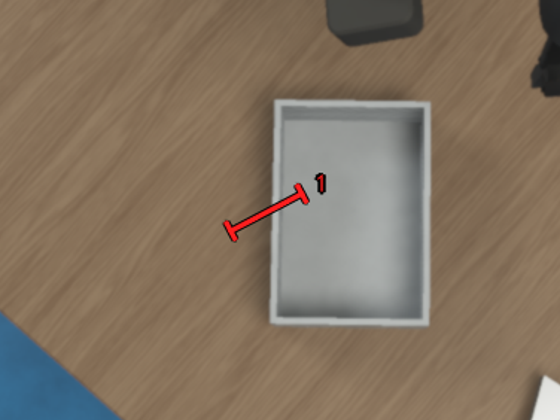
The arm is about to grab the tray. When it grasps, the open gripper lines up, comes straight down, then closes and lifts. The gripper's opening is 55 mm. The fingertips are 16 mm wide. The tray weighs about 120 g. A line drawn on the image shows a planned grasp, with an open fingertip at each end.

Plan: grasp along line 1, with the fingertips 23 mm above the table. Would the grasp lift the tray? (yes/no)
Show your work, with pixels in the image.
Open fingertips: (230, 230) and (301, 193)
Way in: clear.
The fingers overlap it by 22 mm from their tips.
Width at the pads: 11 mm
Once gripped, the pads press on it head-on.
Weight: about 120 g
Center of mass: (351, 217), 51 mm horizontally from the middle of where it's gripped
The pads can hold that.
Answer: yes
